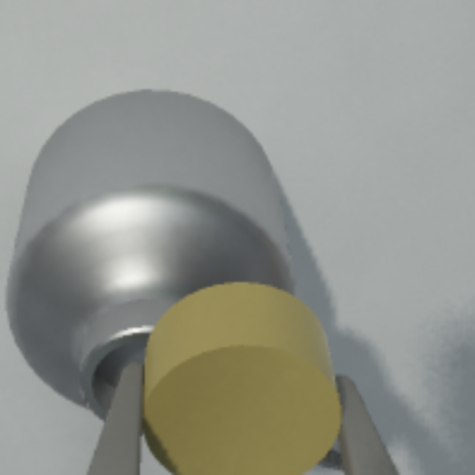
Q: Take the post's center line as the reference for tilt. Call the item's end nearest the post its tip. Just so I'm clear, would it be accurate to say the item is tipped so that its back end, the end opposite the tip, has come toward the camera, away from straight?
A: Yes

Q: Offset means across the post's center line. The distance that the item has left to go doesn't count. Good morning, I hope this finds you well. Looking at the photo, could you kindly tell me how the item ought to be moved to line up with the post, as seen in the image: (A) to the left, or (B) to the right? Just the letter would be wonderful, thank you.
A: A

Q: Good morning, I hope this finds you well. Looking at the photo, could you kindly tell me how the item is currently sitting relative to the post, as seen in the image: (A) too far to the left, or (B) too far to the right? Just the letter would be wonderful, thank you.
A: B

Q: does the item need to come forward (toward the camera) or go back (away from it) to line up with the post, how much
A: back, 7 mm

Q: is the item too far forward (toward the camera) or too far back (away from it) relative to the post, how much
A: too far forward, 7 mm
